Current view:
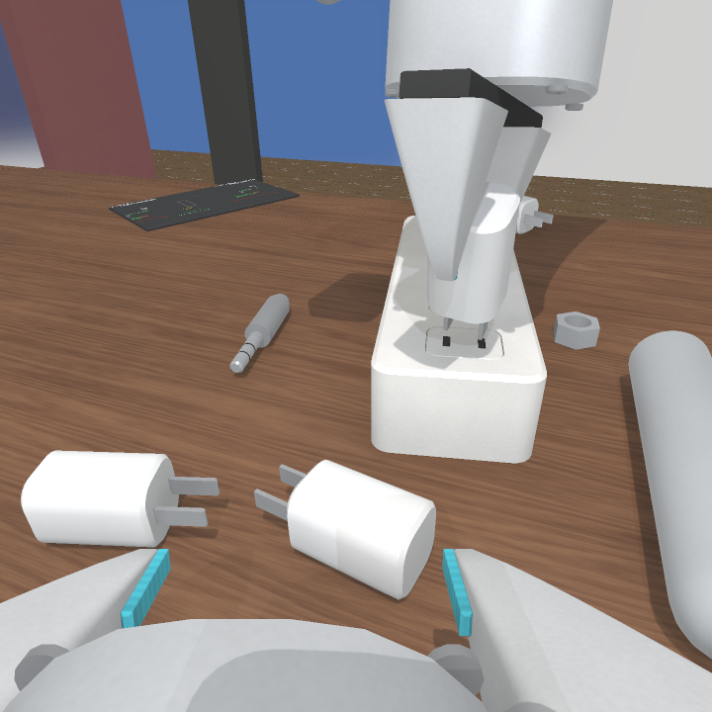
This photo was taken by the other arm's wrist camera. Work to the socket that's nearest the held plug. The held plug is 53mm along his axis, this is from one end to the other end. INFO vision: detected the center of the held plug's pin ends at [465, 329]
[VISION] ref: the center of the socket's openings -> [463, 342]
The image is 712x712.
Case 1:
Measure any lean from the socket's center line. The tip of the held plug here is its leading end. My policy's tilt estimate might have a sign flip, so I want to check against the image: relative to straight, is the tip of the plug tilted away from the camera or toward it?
The tip is tilted away from the camera.
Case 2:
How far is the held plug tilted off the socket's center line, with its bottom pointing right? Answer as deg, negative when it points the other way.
1
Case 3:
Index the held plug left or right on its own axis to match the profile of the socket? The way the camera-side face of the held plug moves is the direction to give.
right
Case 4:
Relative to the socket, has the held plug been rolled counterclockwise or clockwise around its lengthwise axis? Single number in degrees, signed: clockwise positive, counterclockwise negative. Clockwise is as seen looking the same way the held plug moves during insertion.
19
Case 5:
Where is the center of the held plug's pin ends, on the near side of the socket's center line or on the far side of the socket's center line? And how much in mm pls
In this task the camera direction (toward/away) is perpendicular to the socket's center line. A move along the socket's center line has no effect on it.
near side, 0.5 mm
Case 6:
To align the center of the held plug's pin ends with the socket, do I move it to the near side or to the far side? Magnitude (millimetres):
far side, 0.5 mm
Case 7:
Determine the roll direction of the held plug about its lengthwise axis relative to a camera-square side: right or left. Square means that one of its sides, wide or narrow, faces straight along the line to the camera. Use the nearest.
left
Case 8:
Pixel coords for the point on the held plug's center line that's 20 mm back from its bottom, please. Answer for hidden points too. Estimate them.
[468, 288]
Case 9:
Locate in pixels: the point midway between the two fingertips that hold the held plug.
[467, 270]
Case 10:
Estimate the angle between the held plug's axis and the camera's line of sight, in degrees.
44°
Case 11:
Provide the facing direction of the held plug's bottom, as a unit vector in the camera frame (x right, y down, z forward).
[0.10, 0.65, 0.75]
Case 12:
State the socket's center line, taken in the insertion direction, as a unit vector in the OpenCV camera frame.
[0.02, 0.85, 0.53]
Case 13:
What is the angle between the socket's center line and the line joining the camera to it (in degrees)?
61°
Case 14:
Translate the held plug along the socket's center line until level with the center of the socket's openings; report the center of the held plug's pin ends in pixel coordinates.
[463, 342]
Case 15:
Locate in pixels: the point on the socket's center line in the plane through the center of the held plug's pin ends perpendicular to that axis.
[465, 329]
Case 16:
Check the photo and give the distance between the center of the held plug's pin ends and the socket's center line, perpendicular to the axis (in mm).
0.5 mm
